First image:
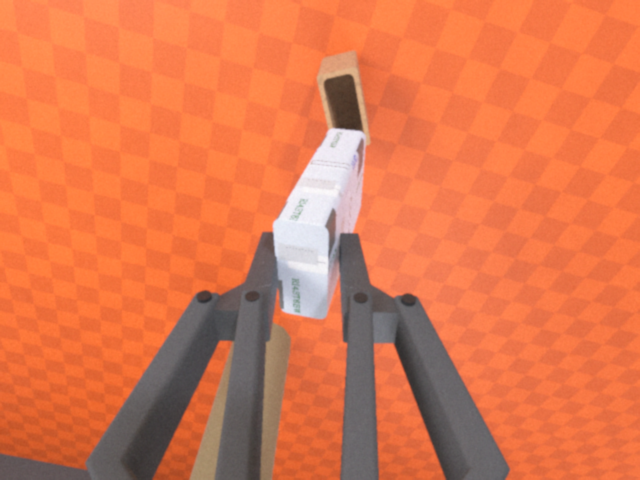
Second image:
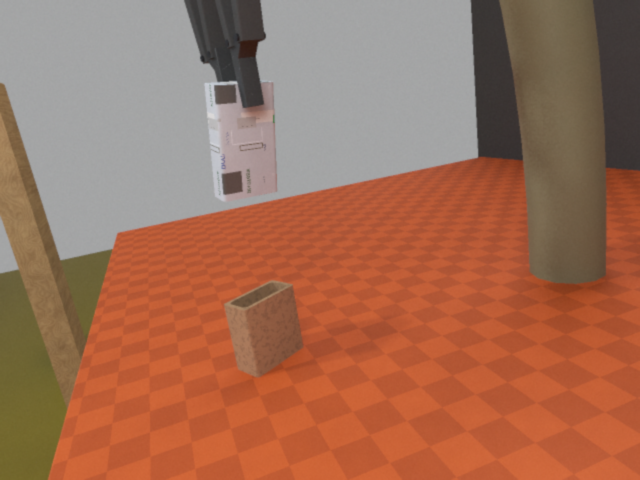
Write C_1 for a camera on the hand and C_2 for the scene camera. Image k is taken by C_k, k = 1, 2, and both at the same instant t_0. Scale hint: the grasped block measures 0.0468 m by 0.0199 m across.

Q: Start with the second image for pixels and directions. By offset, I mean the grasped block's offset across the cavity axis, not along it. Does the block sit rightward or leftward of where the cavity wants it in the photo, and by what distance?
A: Rightward, 5.4 mm
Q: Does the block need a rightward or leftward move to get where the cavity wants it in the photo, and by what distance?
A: Leftward, 5.4 mm
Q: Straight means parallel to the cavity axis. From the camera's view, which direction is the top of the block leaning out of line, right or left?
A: Right
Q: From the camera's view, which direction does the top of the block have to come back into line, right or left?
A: Left
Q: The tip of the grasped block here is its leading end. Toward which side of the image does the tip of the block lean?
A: Left
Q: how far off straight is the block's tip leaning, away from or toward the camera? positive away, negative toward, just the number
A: +8°
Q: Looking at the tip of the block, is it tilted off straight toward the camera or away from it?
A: Away
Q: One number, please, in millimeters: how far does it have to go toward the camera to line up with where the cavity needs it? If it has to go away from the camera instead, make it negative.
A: +3.9 mm
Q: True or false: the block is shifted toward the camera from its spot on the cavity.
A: False
